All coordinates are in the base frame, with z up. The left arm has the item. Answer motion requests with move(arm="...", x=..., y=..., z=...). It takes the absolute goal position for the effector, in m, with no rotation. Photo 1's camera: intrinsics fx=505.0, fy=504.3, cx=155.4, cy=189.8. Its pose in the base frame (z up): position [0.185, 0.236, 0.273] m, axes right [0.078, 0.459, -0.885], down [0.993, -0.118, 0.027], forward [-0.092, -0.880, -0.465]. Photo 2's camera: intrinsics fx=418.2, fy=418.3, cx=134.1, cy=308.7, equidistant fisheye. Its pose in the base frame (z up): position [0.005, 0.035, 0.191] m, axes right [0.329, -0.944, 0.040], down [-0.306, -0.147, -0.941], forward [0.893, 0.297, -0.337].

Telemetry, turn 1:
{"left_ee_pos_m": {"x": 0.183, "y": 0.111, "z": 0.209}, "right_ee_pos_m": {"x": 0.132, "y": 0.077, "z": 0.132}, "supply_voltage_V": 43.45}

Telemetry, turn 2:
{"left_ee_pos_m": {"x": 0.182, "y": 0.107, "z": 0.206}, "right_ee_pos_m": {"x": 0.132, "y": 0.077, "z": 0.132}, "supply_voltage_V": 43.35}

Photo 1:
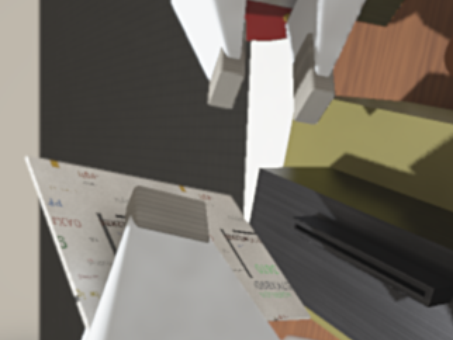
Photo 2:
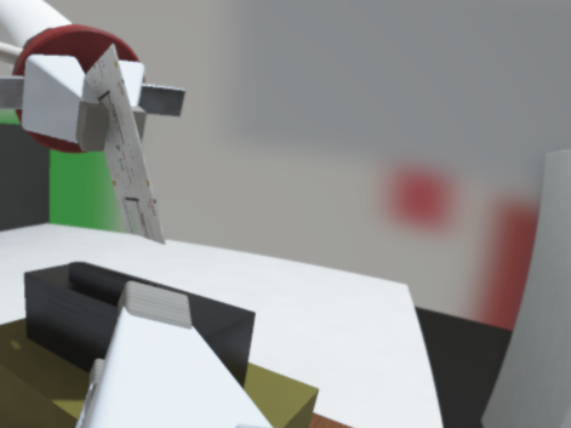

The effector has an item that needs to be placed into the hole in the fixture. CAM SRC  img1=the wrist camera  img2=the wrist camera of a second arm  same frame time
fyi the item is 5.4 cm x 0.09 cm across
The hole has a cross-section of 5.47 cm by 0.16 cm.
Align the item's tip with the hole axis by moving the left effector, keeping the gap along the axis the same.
move(arm="left", x=0.185, y=0.126, z=0.206)
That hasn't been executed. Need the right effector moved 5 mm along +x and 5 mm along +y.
move(arm="right", x=0.137, y=0.082, z=0.132)
